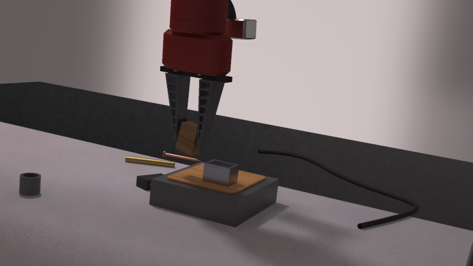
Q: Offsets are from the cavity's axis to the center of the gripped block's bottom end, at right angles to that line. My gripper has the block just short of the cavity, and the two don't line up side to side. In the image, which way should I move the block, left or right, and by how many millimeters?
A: Right, 41.3 mm

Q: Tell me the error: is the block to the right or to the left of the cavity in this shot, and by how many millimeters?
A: To the left, 41.3 millimeters

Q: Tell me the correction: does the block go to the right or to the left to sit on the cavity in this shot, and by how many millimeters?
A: To the right, 41.3 millimeters

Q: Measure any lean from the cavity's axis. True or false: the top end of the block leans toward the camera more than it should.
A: True

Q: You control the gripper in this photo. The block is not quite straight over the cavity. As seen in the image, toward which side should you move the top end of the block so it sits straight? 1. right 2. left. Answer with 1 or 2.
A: 2

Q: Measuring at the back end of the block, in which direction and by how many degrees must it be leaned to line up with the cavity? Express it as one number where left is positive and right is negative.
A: +9°

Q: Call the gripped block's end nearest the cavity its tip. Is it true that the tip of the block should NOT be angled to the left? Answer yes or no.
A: yes

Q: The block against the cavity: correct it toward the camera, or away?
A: toward the camera

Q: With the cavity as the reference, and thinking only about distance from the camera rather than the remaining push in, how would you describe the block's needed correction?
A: Closer to the camera

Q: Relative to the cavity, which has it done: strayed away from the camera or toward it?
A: away
